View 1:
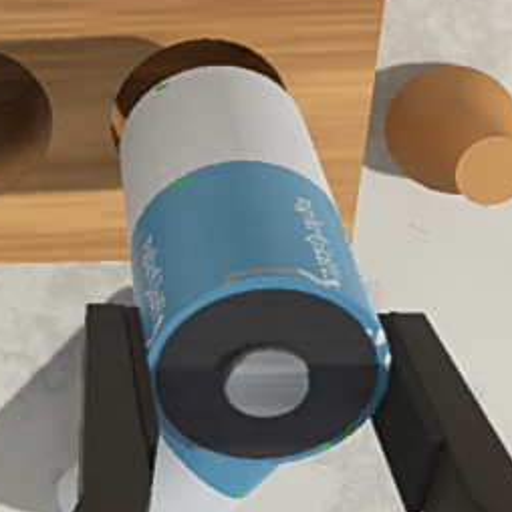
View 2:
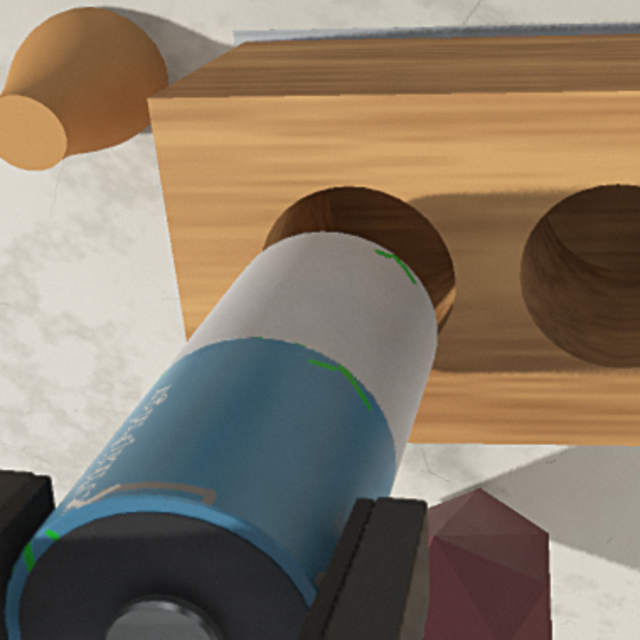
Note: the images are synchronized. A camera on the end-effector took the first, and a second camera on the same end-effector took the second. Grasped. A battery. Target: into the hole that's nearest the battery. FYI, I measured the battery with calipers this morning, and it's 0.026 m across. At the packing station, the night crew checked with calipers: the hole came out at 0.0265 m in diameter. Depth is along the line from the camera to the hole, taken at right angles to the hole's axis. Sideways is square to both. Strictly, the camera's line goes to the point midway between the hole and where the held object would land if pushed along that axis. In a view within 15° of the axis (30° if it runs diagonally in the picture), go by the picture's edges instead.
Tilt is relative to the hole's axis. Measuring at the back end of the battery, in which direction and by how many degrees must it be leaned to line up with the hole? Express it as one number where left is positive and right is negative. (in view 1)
-2°

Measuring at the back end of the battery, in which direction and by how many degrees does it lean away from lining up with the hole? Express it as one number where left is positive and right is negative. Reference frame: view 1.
+2°

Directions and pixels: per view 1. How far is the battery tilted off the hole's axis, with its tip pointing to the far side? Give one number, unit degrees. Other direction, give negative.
1

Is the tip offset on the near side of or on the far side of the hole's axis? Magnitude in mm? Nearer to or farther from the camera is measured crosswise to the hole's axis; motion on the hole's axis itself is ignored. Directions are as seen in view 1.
1.2 mm to the near side

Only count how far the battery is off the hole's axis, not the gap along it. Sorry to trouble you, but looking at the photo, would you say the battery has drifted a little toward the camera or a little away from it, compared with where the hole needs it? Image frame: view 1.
toward

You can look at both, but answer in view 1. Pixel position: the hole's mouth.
(199, 119)

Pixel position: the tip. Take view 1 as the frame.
(212, 147)

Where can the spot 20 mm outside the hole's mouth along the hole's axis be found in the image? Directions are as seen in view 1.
(220, 188)

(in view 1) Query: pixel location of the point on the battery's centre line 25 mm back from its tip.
(235, 246)

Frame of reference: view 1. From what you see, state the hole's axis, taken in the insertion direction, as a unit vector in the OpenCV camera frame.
[0.01, -0.51, 0.86]

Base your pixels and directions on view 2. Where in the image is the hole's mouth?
(357, 278)

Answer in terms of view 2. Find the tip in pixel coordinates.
(333, 327)

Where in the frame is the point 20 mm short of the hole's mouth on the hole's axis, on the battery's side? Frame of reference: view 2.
(310, 355)

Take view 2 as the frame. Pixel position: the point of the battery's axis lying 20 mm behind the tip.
(285, 419)

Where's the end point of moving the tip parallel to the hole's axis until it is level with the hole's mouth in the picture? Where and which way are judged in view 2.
(357, 287)

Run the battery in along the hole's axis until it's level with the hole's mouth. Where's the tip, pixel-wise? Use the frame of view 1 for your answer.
(200, 111)

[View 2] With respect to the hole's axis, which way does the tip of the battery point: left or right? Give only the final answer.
Left
